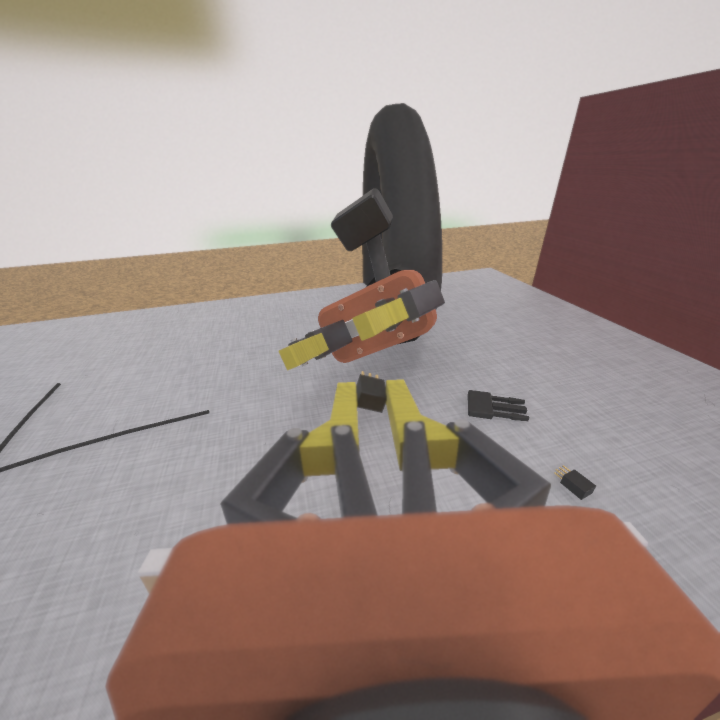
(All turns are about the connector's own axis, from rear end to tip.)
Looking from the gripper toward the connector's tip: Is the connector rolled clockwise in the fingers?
yes
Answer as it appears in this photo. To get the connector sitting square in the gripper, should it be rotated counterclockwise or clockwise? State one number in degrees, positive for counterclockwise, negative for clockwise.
18
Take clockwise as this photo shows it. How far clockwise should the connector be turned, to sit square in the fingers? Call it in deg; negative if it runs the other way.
-18
